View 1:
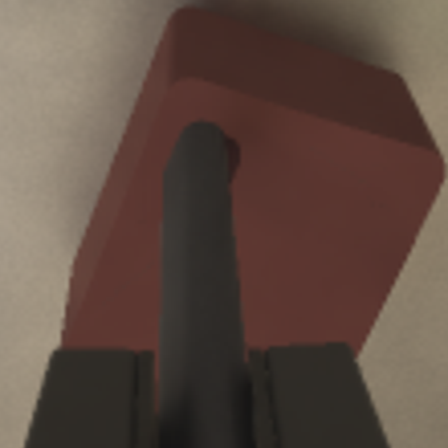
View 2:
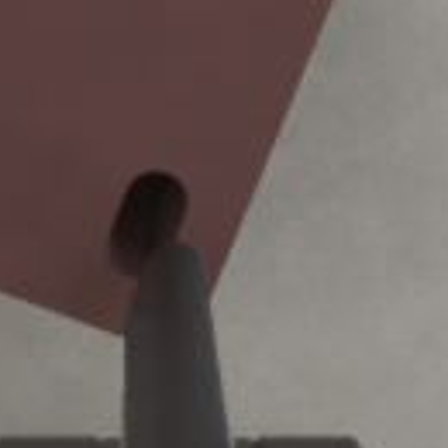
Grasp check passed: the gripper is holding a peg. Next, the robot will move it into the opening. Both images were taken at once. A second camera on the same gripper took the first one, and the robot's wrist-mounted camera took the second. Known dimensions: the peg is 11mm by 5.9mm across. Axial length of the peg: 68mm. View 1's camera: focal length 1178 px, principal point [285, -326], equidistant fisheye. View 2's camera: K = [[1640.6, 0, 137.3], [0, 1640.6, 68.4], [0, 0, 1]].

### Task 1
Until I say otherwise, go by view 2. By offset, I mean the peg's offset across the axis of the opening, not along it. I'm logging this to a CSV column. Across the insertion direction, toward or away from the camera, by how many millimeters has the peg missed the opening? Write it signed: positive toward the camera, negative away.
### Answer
-5
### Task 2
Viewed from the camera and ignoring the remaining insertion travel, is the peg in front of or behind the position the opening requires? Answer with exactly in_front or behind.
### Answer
behind
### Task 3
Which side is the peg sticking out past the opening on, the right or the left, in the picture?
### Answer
right
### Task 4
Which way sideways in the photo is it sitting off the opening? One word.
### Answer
right
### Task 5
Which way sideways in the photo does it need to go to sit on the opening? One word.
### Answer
left
